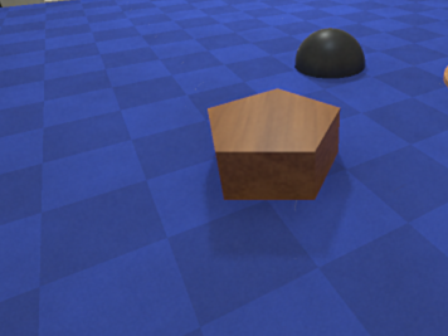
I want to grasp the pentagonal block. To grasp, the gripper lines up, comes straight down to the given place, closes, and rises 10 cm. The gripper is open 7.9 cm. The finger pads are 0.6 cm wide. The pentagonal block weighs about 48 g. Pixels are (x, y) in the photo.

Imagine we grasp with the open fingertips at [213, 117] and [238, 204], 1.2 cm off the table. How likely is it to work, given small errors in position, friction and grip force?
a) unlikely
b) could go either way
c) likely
c
